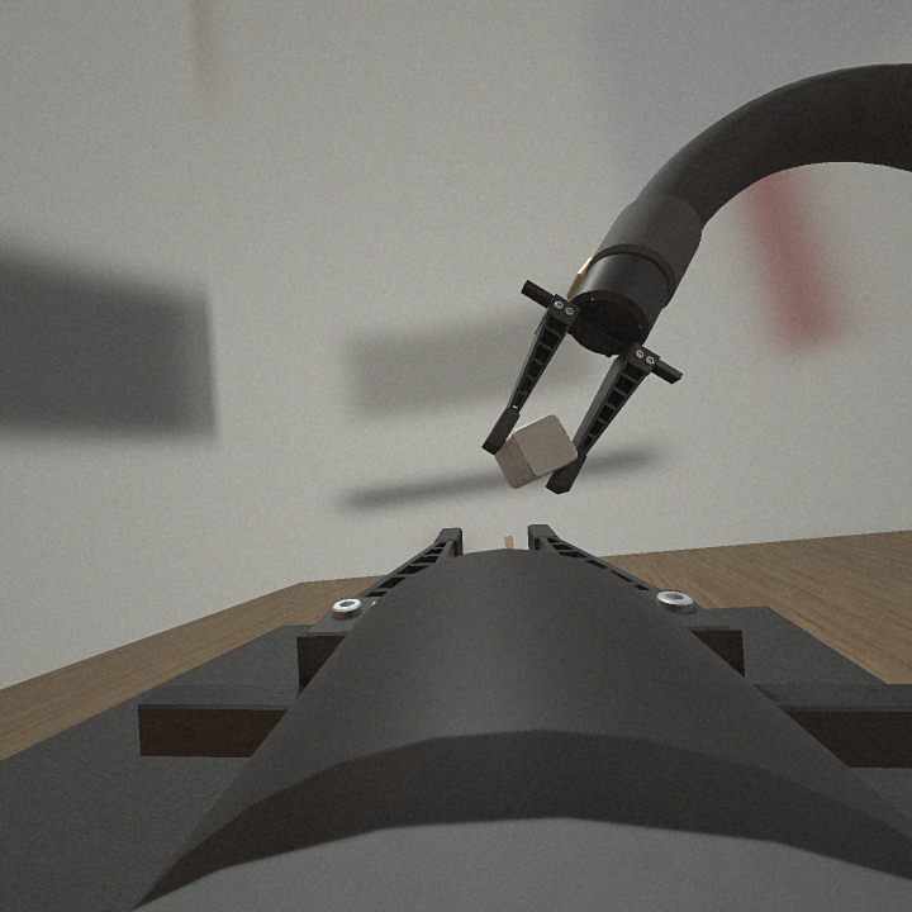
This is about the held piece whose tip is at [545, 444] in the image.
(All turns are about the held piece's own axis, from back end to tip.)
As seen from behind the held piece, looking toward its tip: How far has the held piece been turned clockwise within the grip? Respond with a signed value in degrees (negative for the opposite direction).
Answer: -31.7
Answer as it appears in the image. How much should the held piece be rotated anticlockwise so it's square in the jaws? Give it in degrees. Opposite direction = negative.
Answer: 31.7
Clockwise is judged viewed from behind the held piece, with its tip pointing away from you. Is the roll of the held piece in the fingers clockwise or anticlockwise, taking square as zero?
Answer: Anticlockwise
